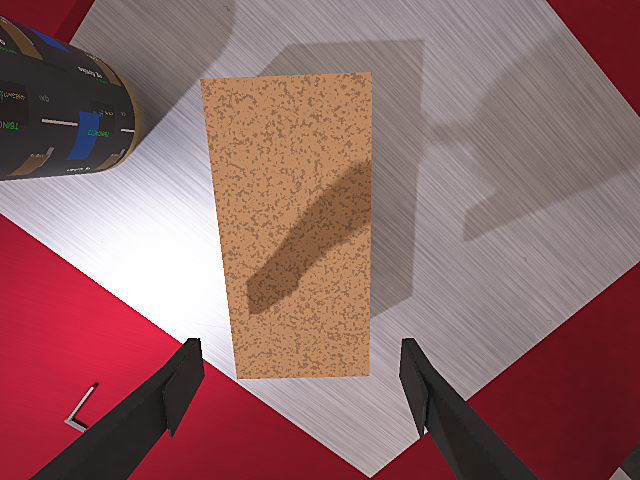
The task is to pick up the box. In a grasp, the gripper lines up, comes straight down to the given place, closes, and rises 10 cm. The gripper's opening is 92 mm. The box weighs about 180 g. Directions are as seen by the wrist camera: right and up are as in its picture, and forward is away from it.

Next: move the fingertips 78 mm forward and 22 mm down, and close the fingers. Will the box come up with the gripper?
Yes

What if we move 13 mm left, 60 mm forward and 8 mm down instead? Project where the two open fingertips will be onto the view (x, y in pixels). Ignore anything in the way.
[216, 335] and [356, 335]

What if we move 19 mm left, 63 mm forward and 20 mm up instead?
[209, 292] and [347, 292]
